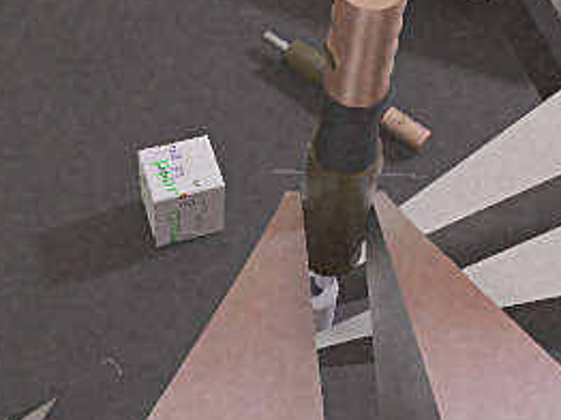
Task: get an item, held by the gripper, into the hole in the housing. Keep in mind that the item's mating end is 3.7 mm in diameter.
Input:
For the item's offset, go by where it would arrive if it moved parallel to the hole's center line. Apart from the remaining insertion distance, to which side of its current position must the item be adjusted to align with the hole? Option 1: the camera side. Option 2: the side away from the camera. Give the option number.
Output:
2

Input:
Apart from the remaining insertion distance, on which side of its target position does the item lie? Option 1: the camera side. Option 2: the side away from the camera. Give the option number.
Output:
1

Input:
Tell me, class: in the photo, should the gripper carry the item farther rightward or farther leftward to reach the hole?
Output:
It should carry it farther leftward.

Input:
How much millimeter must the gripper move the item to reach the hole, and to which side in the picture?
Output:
2 mm to the left

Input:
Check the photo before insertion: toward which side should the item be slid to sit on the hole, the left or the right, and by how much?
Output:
The left, 2 mm
